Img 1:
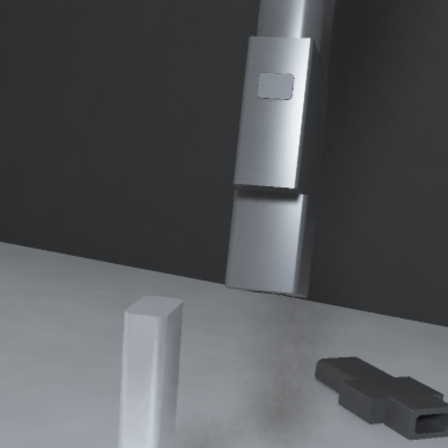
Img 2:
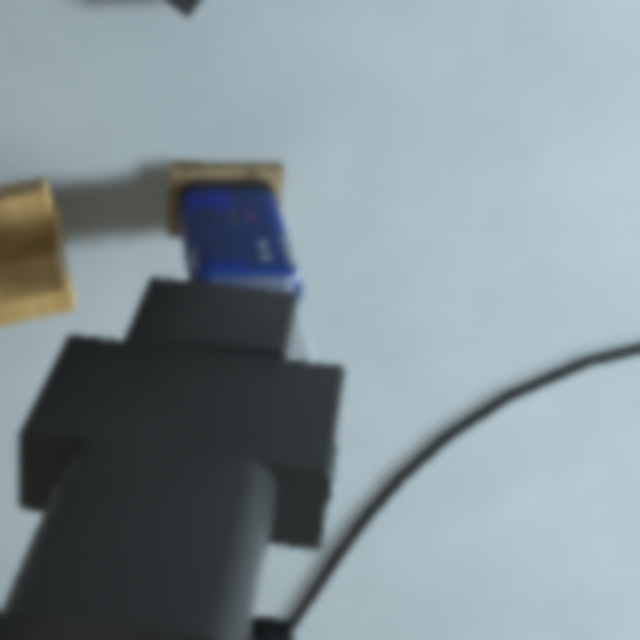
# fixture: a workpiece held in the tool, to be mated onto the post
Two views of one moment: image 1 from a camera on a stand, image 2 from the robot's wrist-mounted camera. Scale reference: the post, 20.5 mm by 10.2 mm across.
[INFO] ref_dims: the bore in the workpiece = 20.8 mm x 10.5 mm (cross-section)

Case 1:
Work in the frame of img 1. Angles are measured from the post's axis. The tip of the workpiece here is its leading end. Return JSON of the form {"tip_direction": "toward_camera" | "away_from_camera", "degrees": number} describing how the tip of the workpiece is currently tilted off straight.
{"tip_direction": "toward_camera", "degrees": 13}

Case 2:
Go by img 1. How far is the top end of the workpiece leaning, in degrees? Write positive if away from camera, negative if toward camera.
+13°

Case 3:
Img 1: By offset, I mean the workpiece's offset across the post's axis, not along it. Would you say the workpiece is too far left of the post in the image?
No

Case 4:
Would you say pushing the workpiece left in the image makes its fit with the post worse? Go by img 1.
No

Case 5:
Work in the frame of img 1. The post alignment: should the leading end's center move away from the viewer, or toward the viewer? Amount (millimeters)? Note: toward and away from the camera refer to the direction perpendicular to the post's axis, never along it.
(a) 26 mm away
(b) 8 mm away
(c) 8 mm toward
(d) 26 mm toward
c

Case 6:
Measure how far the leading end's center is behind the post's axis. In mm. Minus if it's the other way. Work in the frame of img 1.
8

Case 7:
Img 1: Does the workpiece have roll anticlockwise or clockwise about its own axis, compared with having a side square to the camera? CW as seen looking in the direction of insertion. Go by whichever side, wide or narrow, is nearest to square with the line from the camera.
clockwise
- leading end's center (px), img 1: [267, 292]
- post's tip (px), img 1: [154, 305]
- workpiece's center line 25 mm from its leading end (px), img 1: [278, 190]
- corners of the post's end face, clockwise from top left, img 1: [121, 312], [145, 294], [185, 299], [164, 317]
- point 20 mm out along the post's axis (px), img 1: [159, 221]
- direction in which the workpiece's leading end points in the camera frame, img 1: [-0.11, 0.99, 0.02]
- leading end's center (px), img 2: [220, 326]
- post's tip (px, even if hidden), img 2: [279, 433]
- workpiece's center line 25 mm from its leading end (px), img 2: [199, 393]
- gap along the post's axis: 3 mm
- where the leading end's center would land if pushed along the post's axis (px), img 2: [219, 318]
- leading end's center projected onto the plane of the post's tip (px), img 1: [266, 305]

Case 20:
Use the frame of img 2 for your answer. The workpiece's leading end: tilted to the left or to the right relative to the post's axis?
right
